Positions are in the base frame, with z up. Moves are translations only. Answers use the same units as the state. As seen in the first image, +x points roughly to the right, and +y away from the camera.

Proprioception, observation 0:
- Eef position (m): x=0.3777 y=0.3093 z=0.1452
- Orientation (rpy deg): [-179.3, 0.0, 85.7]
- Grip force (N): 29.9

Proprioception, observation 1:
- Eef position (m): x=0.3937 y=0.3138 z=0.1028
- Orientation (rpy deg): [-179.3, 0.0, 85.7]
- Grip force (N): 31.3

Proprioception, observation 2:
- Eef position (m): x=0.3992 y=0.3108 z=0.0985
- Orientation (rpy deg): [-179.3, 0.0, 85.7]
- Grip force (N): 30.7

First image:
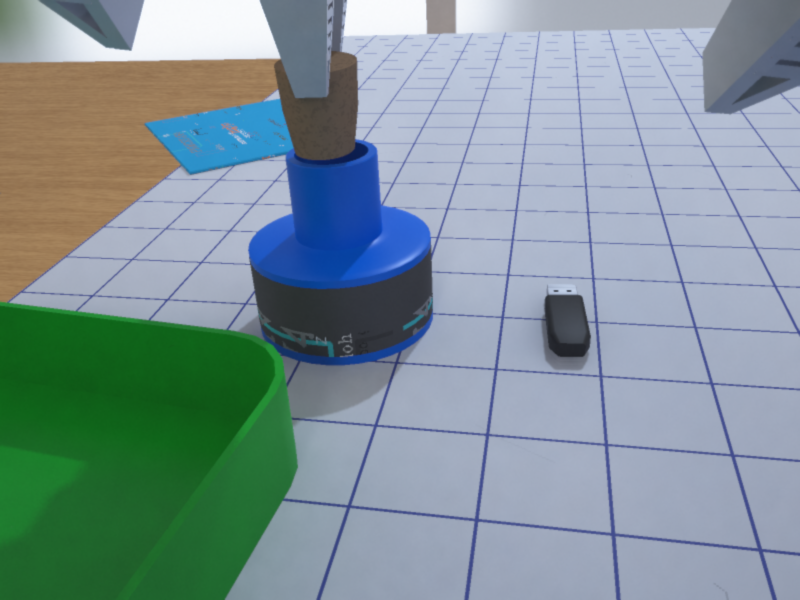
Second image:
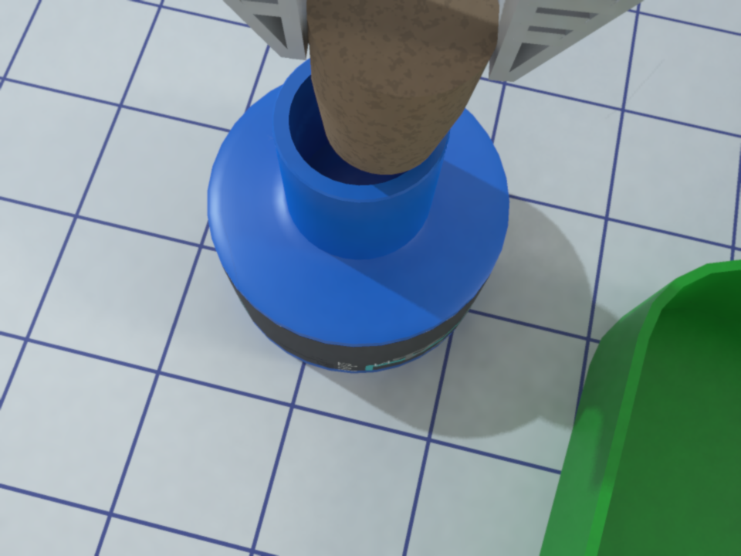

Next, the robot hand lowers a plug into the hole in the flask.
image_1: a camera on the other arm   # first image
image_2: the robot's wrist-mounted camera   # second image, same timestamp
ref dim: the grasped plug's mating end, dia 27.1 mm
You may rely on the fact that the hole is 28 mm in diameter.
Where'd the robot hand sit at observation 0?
x=0.3777 y=0.3093 z=0.1452
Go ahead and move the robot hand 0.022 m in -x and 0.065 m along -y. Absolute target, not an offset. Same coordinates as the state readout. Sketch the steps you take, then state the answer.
Now at x=0.3992 y=0.3108 z=0.0985
Move by x=-0.0220 y=-0.0650 z=0.0000
x: 0.3992 - 0.0220 = 0.3772
y: 0.3108 - 0.0650 = 0.2458
z: 0.0985 + 0.0000 = 0.0985
So: x=0.3772 y=0.2458 z=0.0985
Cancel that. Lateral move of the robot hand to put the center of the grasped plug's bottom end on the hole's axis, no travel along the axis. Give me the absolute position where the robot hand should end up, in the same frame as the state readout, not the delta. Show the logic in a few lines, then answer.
Now at x=0.3992 y=0.3108 z=0.0985
Move by x=0.0019 y=0.0040 z=0.0000
x: 0.3992 + 0.0019 = 0.4011
y: 0.3108 + 0.0040 = 0.3148
z: 0.0985 + 0.0000 = 0.0985
So: x=0.4011 y=0.3148 z=0.0985
